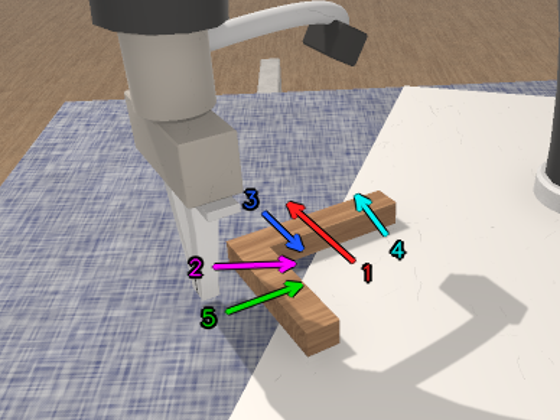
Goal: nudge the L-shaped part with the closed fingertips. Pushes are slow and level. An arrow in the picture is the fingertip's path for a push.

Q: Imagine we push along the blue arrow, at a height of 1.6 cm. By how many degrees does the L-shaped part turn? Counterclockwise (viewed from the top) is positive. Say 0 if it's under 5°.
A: 0
